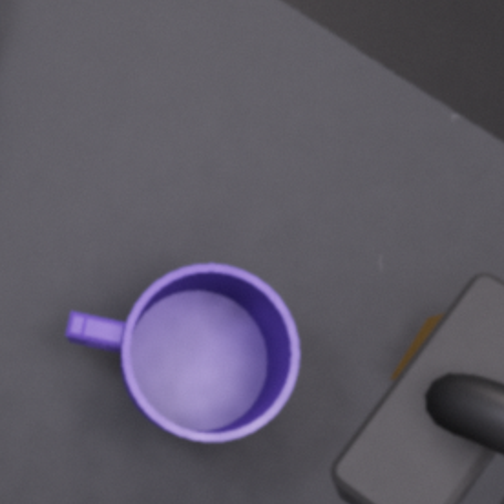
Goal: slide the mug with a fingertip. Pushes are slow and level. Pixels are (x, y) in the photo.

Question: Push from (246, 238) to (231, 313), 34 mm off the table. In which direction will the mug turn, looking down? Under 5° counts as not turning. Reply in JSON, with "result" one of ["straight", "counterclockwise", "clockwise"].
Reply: {"result": "clockwise"}
